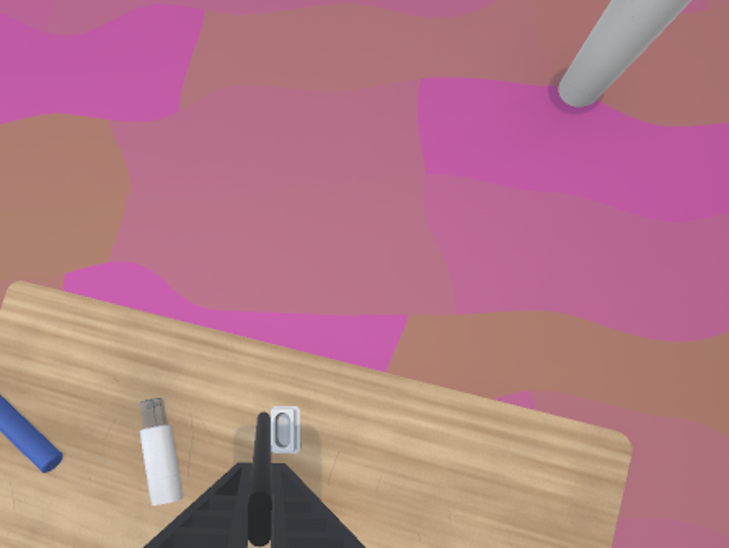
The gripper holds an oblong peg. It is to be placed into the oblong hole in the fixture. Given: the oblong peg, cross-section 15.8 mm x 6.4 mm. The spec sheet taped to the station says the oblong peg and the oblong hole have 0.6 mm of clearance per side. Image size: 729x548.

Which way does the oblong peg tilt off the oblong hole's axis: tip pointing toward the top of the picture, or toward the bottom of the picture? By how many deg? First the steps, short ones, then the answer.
Tip at [263, 428]
50 mm back along its center line: [262, 464]
If it were straight, that would be at [247, 429]
The difference has a component of 34.9 px toward the bottom of the picture
At about 2.8 px/mm, that's 34.9 / 2.8 = 12.5 mm
Its tail end leans asin(12.5 / 50) = 14° that way, so its tip points toward the top of the picture
=> 14° up
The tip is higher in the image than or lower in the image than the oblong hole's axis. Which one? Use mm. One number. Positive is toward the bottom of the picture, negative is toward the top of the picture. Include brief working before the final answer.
Tip at [263, 428], oblong hole at [282, 430]
Gap along the axis ≈ 6.2 mm
Pushed straight in, it lands at [265, 428]
Its miss has a component of 2.0 px toward the top of the picture
Scale that way ≈ 2.08 px/mm
Offset = 2.0 / 2.08 = 1.0 mm
=> -1.0
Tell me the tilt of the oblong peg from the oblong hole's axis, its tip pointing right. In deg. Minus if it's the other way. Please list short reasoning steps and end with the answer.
Tip at [263, 428]
50 mm back along its center line: [262, 464]
If it were straight, that would be at [247, 429]
The difference has a component of 14.2 px right
At about 2.74 px/mm, that's 14.2 / 2.74 = 5.2 mm
Its tail end leans asin(5.2 / 50) = 6° that way, so its tip points left
=> -6
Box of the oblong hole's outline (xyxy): [274, 412, 290, 447]
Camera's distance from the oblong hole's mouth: 21.8 cm
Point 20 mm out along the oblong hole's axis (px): [278, 430]
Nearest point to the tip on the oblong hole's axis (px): [281, 430]
